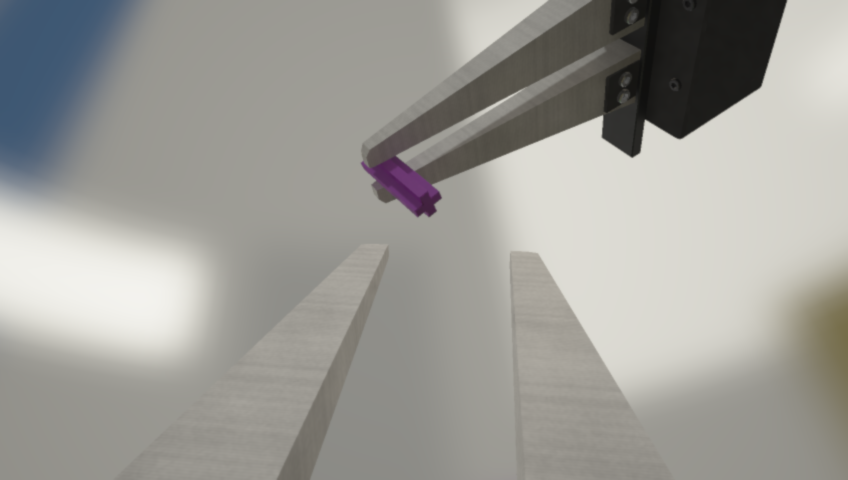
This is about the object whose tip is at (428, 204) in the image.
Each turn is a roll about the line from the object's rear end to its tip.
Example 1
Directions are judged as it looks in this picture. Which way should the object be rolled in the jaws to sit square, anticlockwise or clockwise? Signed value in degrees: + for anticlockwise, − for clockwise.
-8.5
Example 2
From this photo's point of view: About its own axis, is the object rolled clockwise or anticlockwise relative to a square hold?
anticlockwise
